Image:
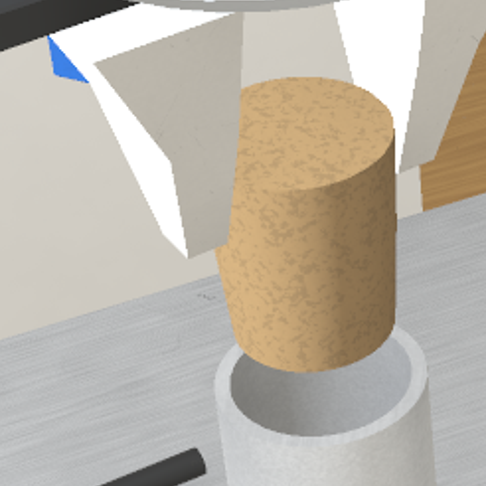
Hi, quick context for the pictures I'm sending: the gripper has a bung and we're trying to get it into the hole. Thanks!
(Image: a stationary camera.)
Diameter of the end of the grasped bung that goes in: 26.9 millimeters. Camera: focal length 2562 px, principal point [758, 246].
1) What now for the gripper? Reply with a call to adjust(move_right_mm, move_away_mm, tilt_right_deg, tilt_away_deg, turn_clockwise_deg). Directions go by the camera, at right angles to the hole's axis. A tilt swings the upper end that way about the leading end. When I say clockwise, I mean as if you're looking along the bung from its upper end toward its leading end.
adjust(0.1, 0.0, 0, 0, 0)
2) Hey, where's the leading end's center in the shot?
[314, 320]
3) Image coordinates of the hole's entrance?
[321, 376]
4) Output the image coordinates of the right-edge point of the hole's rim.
[411, 366]
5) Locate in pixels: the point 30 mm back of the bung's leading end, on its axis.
[297, 158]
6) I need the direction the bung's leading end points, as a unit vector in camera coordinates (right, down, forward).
[-0.02, 0.79, 0.61]
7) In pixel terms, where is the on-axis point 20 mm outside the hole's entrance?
[310, 274]
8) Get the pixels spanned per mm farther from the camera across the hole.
4.2
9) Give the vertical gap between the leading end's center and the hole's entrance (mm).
11.1 mm
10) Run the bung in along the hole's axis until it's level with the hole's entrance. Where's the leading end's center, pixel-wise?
[320, 376]
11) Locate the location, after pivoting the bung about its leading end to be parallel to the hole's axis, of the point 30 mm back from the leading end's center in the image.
[297, 158]
